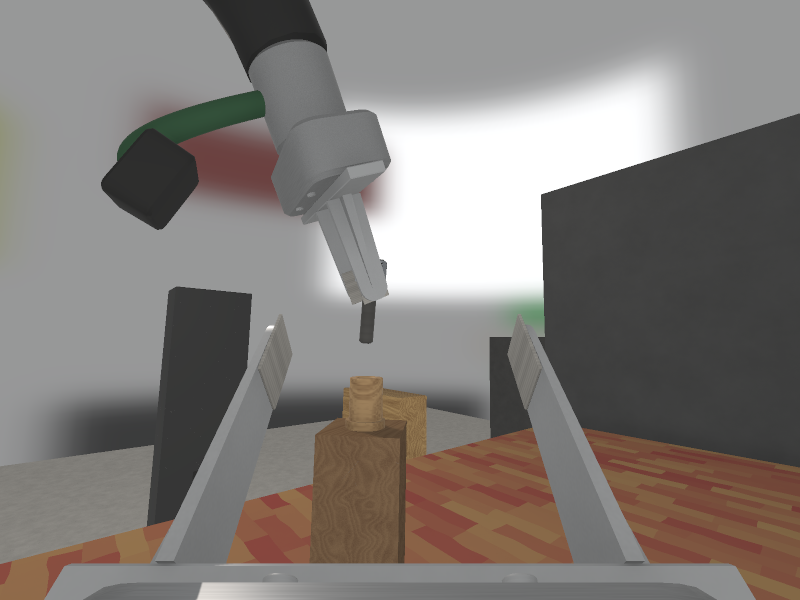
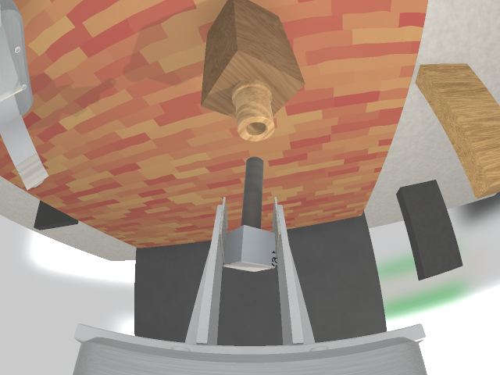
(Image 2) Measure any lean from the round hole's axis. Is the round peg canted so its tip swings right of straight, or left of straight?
Right
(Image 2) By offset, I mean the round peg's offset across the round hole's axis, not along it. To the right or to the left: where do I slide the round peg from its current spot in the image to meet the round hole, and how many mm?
To the right, 2.5 mm
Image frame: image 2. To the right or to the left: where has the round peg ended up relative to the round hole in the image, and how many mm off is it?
To the left, 2.5 mm
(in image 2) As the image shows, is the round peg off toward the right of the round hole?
No
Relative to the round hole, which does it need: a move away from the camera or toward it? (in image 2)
away
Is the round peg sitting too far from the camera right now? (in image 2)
No
